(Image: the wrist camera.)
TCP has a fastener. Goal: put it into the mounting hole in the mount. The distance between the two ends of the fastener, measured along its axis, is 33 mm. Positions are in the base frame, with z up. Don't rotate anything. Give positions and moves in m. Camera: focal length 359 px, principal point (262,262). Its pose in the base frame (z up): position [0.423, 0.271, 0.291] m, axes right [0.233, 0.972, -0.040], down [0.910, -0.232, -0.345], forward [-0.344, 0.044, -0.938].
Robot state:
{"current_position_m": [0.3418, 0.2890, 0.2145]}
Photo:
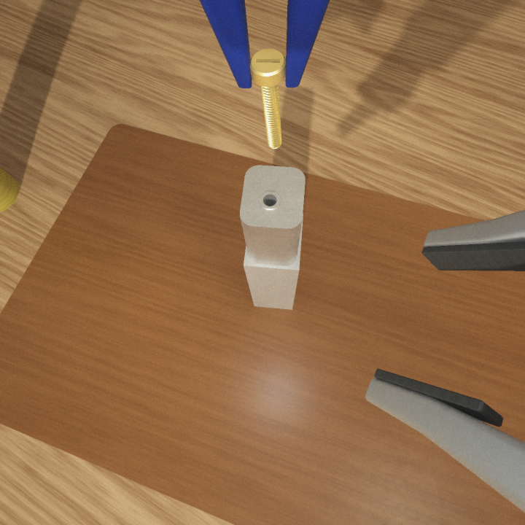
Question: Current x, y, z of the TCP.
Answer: [0.3418, 0.2890, 0.2145]
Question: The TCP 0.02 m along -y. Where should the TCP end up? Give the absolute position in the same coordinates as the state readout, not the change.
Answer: [0.3418, 0.2690, 0.2145]
